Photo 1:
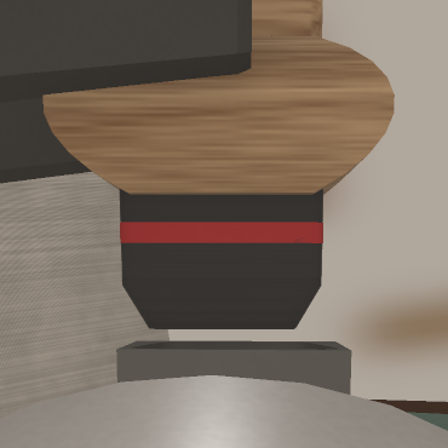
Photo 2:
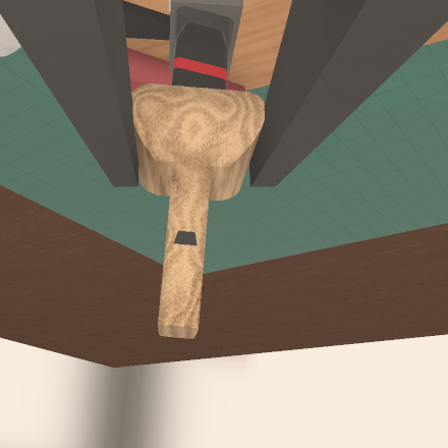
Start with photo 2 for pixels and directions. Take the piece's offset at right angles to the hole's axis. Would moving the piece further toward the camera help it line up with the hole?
No

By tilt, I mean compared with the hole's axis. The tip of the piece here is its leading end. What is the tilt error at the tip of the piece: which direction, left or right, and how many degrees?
Right, 2°

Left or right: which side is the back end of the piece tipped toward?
Left
